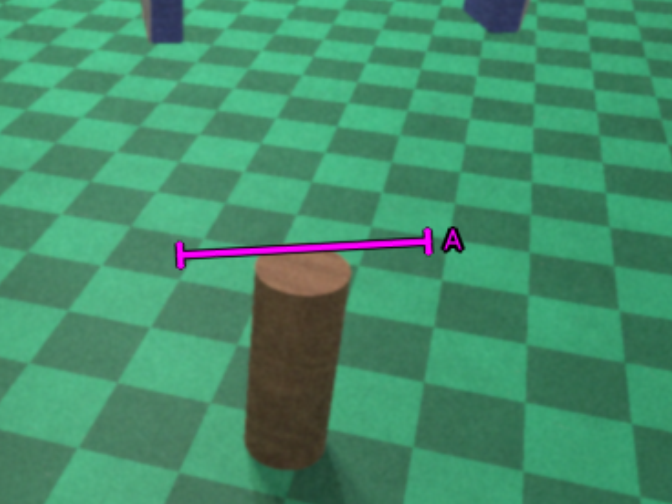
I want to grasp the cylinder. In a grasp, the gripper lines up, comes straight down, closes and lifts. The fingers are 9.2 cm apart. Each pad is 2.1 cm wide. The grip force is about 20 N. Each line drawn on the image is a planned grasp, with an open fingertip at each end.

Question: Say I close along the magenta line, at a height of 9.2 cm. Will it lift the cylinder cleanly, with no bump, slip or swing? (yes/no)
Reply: no
